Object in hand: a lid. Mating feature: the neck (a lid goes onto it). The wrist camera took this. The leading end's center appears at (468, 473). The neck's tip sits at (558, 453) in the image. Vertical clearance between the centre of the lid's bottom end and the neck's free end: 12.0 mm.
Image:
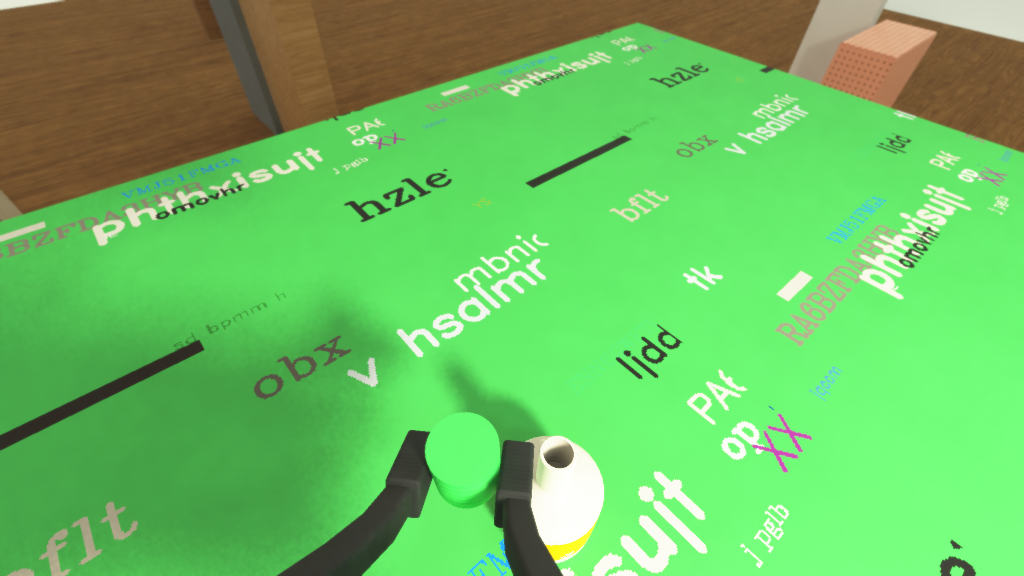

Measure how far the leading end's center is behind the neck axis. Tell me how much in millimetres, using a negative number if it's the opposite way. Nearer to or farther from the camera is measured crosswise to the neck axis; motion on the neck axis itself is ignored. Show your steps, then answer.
Leading end at (468, 473), neck at (558, 453)
Gap along the axis ≈ 12.0 mm
Pushed straight on, it lands at (470, 491)
Its miss has a component of 46.1 px toward the viewer
Scale that way ≈ 3.51 px/mm
Offset = 46.1 / 3.51 = 13.1 mm
So: -13.1
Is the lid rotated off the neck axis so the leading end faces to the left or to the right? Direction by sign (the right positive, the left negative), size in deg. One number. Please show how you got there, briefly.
Leading end at (468, 473)
10 mm back along its center line: (465, 459)
If it were straight, that would be at (466, 457)
The difference has a component of 0.7 px to the left
At about 4.16 px/mm, that's 0.7 / 4.16 = 0.2 mm
Its back end leans asin(0.2 / 10) = 1° that way, so its leading end points to the right
So: 1
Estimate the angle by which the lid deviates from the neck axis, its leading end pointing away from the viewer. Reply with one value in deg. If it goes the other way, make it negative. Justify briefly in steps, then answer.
Leading end at (468, 473)
10 mm back along its center line: (465, 459)
If it were straight, that would be at (466, 457)
The difference has a component of 3.0 px toward the viewer
At about 4.1 px/mm, that's 3.0 / 4.1 = 0.7 mm
Its back end leans asin(0.7 / 10) = 4° that way, so its leading end points away from the viewer
So: 4
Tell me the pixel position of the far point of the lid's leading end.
(472, 441)
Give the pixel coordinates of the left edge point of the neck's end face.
(539, 451)
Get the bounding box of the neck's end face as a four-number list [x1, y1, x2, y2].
[539, 435, 577, 471]
